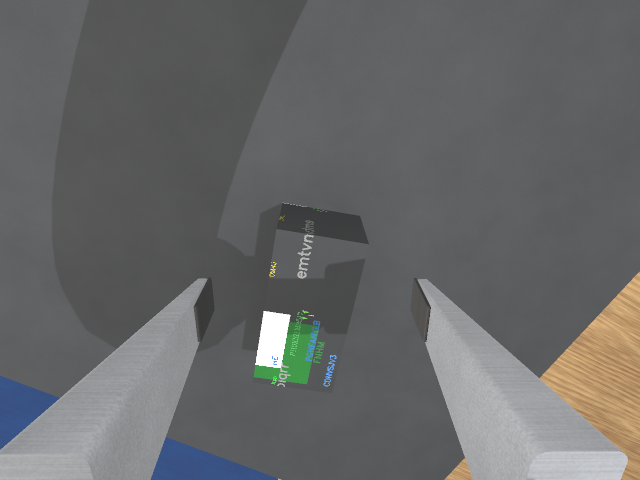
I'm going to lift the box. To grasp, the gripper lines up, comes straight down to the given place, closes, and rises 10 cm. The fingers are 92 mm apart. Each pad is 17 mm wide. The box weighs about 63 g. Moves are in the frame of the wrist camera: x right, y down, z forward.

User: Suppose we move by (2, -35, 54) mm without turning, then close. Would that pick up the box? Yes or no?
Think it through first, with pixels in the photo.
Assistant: Open fingertips: (240, 222) and (395, 222)
Their height above the table: 22 mm
Way in: clear.
The fingers overlap it by 25 mm from their tips.
Width at the pads: 51 mm
Once gripped, the pads press on it about 5° from head-on.
Weight: about 63 g
Center of mass: (307, 297), 50 mm horizontally from the middle of where it's gripped
The pads can hold that.
Answer: Yes
